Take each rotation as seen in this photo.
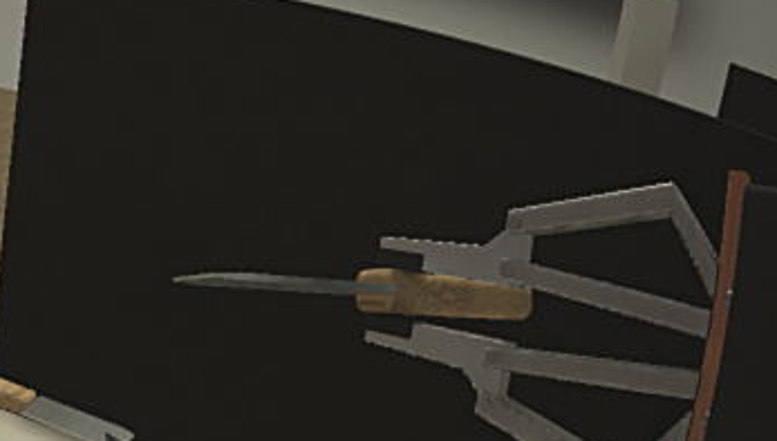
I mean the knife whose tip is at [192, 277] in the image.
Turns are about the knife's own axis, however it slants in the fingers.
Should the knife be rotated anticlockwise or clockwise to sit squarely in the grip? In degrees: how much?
11° clockwise
